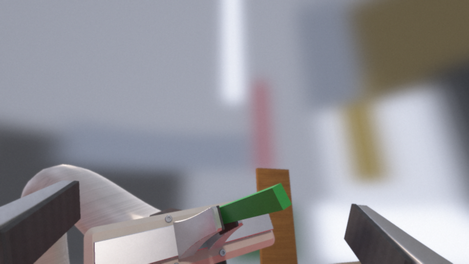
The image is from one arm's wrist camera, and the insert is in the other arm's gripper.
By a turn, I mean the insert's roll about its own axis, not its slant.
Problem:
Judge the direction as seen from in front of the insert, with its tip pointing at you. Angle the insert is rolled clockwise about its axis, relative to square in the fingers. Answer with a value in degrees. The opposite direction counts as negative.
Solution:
-15
